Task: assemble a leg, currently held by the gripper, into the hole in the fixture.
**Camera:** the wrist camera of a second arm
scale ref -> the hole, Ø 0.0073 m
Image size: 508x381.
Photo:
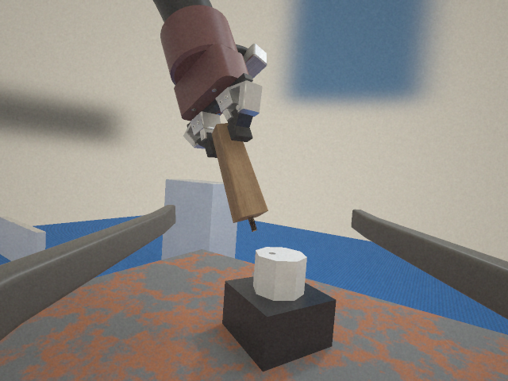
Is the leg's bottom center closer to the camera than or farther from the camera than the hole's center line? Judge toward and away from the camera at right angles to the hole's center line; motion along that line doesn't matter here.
Closer

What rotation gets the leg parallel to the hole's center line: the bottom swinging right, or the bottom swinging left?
Left

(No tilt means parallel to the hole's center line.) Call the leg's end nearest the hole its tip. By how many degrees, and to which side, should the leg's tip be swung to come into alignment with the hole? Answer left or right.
22 degrees, left

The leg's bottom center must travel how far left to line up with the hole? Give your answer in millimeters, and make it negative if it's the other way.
-18.4

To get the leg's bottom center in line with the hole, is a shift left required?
No

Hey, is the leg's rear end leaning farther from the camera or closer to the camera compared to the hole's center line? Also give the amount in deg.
Farther, 14°
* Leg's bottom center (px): x=254, y=230
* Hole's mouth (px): x=272, y=253
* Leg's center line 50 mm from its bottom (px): x=239, y=180
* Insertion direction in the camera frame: [-0.07, 1.00, 0.06]
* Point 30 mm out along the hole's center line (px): x=274, y=223
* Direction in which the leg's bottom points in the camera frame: [0.29, 0.94, -0.20]
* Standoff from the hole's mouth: 25.2 mm
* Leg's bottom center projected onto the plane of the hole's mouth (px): x=252, y=257
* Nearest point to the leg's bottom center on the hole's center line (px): x=274, y=228
